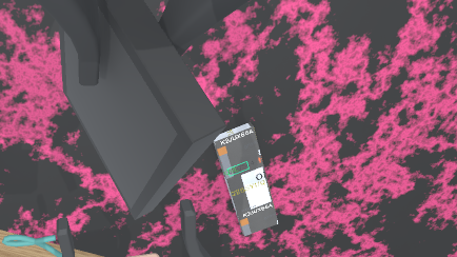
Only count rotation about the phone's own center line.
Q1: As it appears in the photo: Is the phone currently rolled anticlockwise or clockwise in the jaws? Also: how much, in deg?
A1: anticlockwise, 28 degrees
